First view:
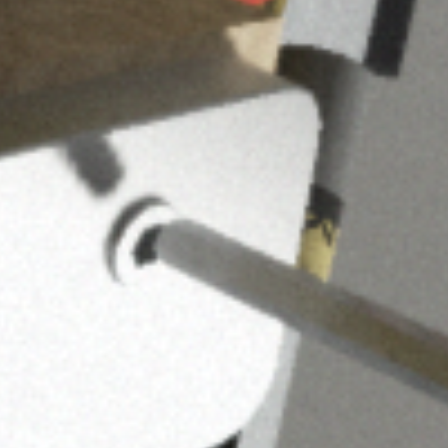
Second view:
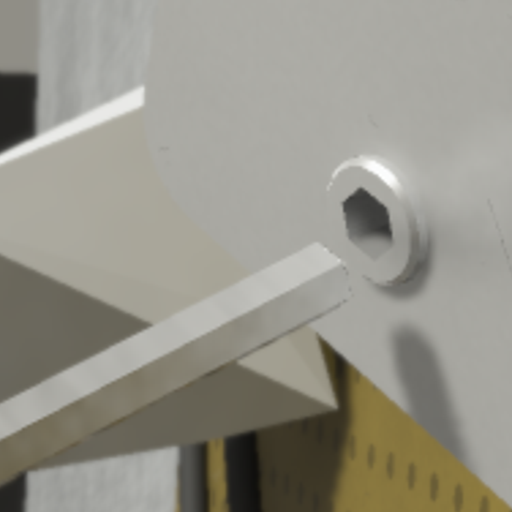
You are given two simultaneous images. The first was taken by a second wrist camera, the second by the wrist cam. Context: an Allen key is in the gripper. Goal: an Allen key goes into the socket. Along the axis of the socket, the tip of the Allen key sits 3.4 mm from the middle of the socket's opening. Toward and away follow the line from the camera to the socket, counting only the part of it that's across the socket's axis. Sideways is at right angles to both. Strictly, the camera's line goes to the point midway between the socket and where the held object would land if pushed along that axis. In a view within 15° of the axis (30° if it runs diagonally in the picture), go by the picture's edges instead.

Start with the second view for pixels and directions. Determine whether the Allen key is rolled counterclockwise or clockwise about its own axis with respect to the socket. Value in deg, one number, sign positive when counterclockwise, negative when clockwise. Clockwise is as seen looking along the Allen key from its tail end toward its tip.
0

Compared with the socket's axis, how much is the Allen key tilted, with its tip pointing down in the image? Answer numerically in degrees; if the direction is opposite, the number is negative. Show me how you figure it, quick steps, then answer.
Tip at (329, 274)
20 mm back along its center line: (87, 399)
If it were straight, that would be at (82, 372)
The difference has a component of 27.0 px down in the image
At about 15.99 px/mm, that's 27.0 / 15.99 = 1.7 mm
Its tail end leans asin(1.7 / 20) = 5° that way, so its tip points up in the image
Answer: -5

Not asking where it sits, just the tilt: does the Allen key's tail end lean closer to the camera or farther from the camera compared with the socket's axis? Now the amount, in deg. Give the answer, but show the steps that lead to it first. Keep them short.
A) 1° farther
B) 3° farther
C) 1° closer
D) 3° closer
Tip at (329, 274)
20 mm back along its center line: (87, 399)
If it were straight, that would be at (82, 372)
The difference has a component of 6.8 px farther from the camera
At about 7.92 px/mm, that's 6.8 / 7.92 = 0.9 mm
Its tail end leans asin(0.9 / 20) = 3° that way, so its tip points closer to the camera
Answer: B

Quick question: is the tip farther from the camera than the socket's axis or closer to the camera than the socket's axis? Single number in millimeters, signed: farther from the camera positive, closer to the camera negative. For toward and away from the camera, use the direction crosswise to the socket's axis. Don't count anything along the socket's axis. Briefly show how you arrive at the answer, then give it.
The second view: tip at (329, 274), socket at (367, 224)
The first view: tip at (171, 239), socket at (149, 245)
Let g be the gap along the axis, d the offset away from the second view's camera, and s the offset downward in the second view
s ≈ 2.2 mm
In the second view it looks 3.4 mm out along the axis: 0.8 g + 0.6 d - 0.01 s = 3.4
In the first view it looks -1.5 mm across the axis (down is positive): -0.99 d - 0.11 s = -1.5
Solving: g = 3.3 mm, d = 1.3 mm
Answer: 1.3

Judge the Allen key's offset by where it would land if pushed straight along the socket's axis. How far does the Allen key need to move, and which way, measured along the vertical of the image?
2.2 mm toward the top

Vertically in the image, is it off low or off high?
Low
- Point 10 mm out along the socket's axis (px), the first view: (224, 289)
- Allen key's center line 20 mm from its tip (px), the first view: (330, 314)
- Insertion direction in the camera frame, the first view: [-0.80, -0.29, 0.52]
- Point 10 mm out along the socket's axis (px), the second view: (248, 270)
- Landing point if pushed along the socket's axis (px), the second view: (368, 258)
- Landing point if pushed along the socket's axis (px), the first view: (146, 225)

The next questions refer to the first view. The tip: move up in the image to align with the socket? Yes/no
No

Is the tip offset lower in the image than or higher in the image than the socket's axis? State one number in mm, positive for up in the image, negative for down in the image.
1.5
